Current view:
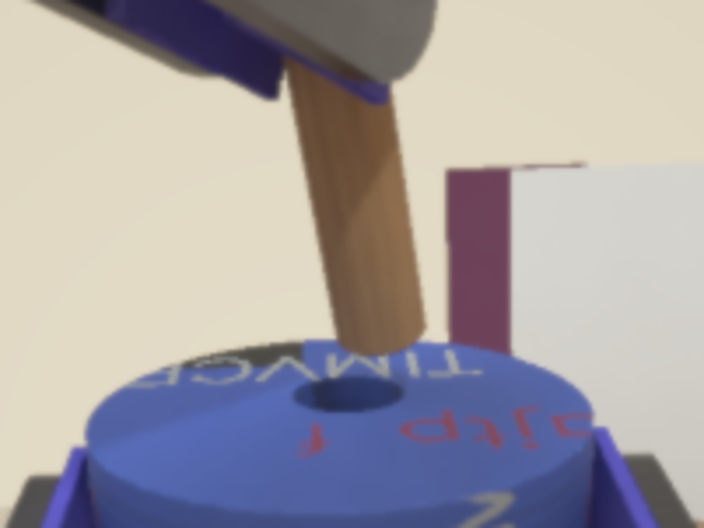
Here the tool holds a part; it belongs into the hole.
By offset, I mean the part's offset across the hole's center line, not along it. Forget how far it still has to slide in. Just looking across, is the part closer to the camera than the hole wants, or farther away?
closer

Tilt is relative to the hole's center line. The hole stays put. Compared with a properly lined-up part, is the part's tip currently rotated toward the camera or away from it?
The tip is rotated 14° away from the camera.

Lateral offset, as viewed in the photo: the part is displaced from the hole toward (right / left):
Right

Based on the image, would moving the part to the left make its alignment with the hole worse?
No

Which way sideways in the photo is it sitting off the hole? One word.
right

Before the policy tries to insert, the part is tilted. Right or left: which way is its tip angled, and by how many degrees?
Right, 8 degrees

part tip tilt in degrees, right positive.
8
